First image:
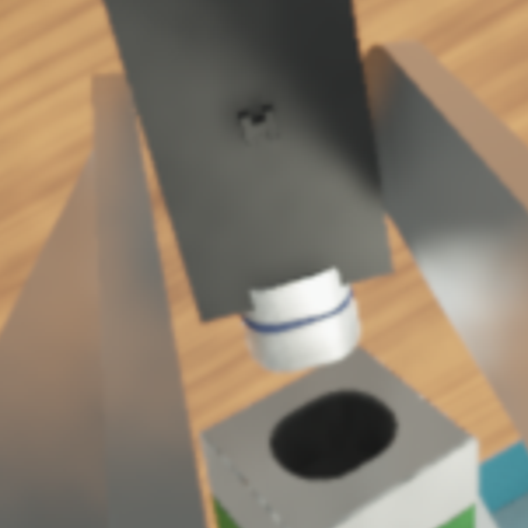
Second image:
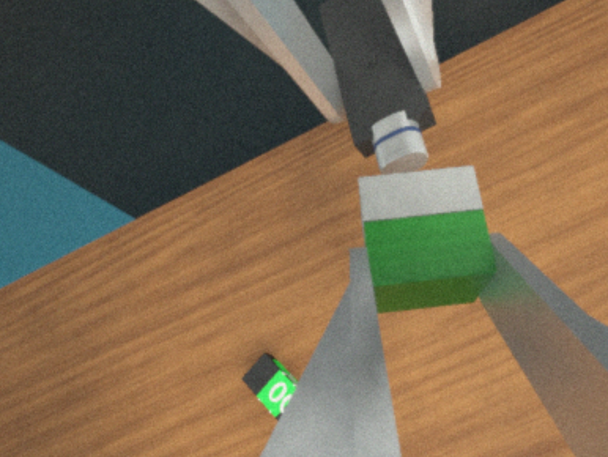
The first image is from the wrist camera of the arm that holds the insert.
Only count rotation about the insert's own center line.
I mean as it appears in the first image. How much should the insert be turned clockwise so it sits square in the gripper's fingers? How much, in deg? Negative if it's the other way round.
0

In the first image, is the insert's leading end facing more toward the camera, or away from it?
away
